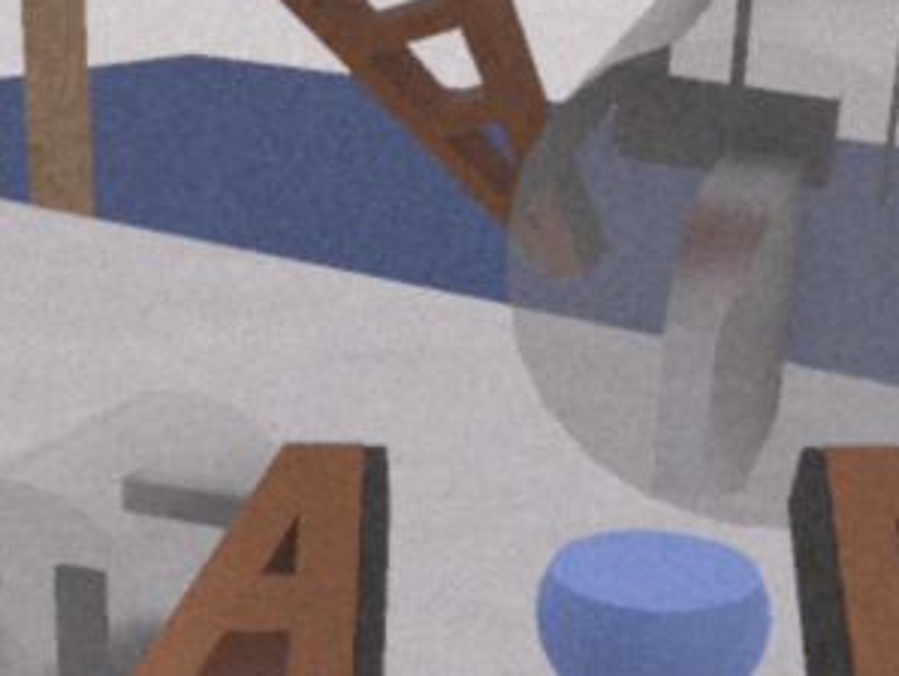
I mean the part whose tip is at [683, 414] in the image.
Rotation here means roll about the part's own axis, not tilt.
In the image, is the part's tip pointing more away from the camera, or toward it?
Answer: Toward
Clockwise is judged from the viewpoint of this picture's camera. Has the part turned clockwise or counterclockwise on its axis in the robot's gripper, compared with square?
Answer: Clockwise
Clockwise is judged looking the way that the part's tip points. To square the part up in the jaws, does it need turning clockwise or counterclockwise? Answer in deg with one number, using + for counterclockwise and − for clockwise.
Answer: -24
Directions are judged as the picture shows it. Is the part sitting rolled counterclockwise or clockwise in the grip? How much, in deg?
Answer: Clockwise, 24°
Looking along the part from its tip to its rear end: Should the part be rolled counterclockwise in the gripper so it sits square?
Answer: Yes
